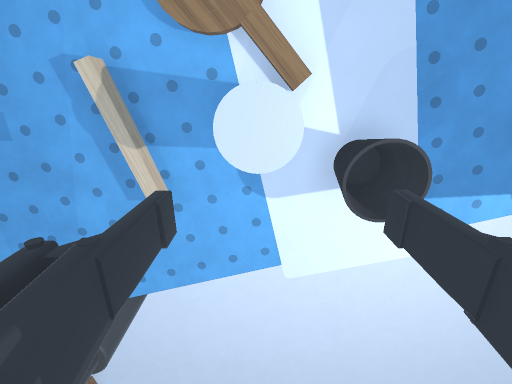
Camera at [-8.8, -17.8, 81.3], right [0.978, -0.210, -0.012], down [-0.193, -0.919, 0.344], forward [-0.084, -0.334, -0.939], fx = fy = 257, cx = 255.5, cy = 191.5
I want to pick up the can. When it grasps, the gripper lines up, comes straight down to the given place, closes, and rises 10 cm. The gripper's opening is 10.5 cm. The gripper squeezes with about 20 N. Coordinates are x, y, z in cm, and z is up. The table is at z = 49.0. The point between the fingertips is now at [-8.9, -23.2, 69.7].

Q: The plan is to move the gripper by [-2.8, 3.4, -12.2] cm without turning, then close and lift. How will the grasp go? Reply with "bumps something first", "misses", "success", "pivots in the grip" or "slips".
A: bumps something first
